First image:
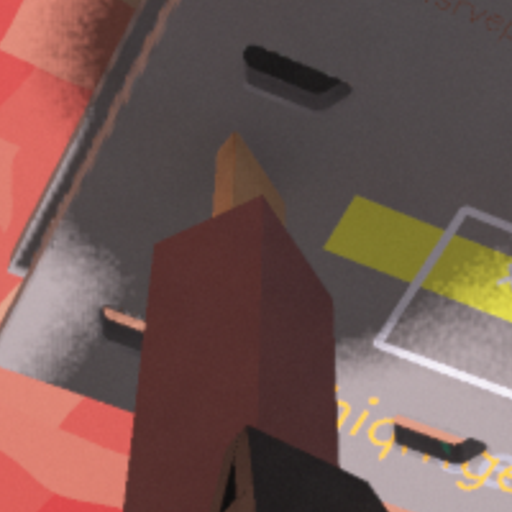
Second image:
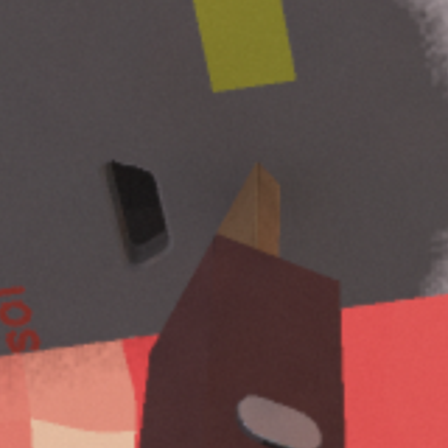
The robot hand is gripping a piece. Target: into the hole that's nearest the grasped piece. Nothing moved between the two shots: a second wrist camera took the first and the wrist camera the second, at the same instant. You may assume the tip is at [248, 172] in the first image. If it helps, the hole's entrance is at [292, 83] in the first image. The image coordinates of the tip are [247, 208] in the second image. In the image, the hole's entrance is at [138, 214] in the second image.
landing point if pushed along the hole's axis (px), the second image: [248, 198]
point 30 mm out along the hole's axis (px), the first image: [295, 252]
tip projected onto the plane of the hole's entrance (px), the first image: [248, 162]
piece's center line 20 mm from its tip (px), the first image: [244, 286]
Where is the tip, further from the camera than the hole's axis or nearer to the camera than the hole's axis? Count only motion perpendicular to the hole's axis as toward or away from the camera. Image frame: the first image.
further
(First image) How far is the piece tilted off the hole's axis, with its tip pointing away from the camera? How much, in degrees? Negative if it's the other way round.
0
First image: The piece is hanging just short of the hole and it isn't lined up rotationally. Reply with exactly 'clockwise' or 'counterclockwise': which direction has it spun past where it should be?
clockwise
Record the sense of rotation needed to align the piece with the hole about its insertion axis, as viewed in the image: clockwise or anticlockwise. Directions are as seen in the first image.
anticlockwise
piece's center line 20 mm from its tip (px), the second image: [243, 333]
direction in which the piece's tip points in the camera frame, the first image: [-0.03, -0.44, 0.90]
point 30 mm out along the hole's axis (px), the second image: [111, 408]
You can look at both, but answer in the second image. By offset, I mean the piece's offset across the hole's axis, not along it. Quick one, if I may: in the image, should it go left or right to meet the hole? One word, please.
left
